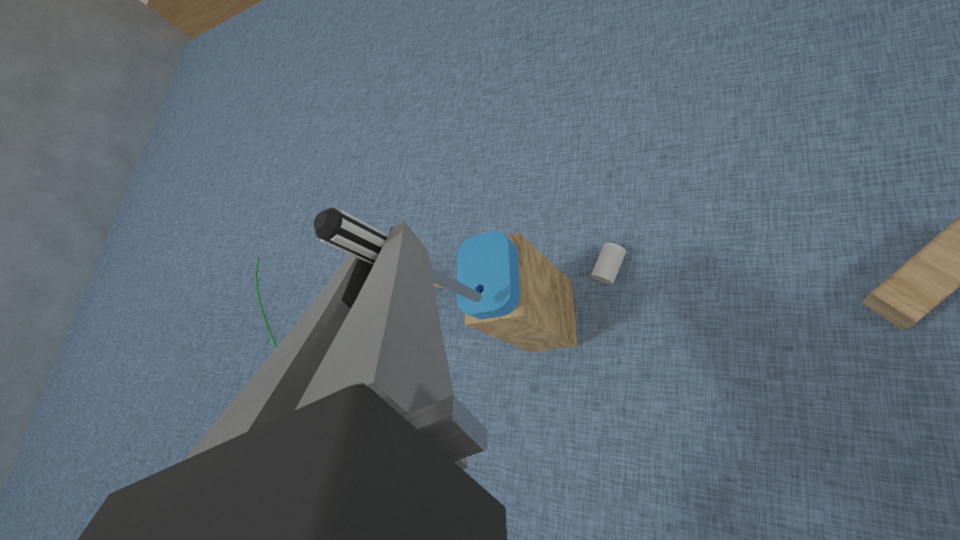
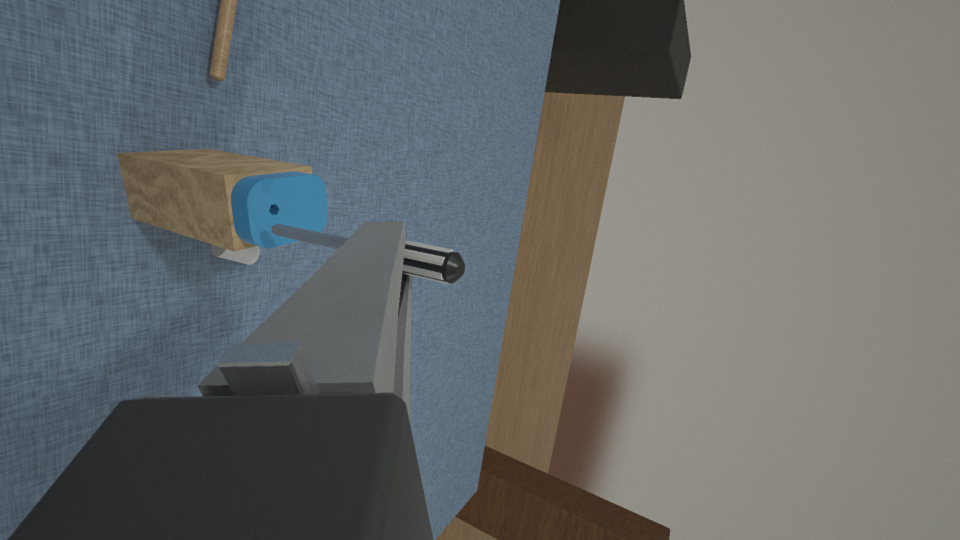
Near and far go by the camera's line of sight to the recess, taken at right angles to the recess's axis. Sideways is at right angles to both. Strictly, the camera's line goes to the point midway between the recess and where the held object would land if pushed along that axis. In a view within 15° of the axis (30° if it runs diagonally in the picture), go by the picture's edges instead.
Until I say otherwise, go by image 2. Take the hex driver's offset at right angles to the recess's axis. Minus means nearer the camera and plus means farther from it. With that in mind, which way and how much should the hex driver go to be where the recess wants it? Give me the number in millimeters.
+7 mm

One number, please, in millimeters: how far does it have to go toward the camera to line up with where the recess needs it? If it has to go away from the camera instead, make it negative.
-7 mm

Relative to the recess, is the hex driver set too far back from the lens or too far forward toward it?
Too far forward toward the lens, 7 mm.

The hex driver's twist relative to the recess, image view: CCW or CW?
CCW

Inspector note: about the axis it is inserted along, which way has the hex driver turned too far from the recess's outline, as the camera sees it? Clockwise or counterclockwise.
counterclockwise

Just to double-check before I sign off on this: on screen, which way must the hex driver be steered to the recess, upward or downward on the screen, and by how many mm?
Upward, 10 mm

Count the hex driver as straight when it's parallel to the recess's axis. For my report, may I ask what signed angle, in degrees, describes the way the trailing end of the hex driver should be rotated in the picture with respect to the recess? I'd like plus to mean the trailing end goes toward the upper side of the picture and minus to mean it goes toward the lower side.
-2.1°

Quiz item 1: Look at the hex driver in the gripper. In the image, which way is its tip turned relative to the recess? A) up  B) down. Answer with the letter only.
B
